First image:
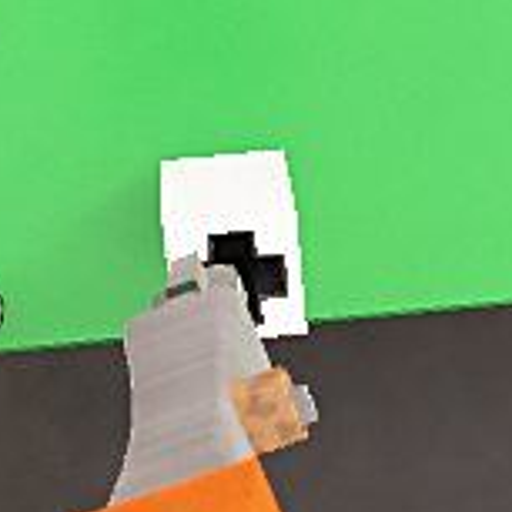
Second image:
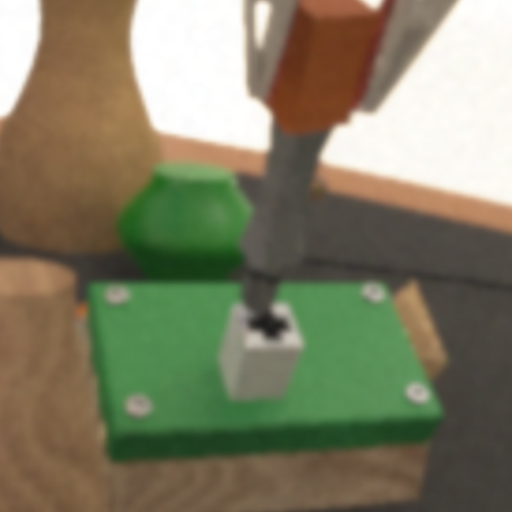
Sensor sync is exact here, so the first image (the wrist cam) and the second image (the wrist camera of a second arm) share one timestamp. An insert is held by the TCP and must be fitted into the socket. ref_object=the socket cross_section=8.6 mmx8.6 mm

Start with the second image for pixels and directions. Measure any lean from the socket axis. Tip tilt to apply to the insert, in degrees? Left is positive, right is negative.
+3°

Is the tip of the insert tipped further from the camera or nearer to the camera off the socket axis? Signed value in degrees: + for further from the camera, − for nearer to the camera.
-1

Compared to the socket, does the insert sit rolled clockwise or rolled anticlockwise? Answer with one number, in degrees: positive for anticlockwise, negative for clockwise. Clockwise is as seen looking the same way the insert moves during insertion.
16

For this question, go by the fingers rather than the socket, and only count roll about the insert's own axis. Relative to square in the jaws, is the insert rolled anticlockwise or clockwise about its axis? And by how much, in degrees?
Anticlockwise, 22 degrees

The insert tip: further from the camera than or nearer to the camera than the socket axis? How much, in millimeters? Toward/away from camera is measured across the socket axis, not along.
Further, 0.2 mm
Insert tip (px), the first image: (199, 277)
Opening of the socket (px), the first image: (235, 280)
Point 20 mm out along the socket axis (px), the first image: (246, 384)
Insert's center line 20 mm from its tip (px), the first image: (196, 377)
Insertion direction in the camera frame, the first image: [0.00, -0.24, 0.97]
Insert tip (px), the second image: (254, 309)
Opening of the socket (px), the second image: (268, 324)
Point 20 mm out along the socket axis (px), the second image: (292, 251)
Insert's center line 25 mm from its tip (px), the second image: (279, 211)
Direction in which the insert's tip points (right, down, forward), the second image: [-0.14, 0.72, 0.68]
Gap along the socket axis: 2.5 mm
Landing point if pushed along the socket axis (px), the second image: (252, 318)
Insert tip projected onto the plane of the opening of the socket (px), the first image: (199, 265)
